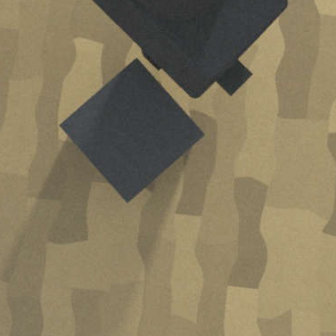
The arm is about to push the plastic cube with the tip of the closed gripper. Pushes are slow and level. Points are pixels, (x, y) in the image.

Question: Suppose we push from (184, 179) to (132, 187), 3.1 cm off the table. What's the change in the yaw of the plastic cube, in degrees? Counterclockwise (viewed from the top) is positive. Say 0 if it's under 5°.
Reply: -21
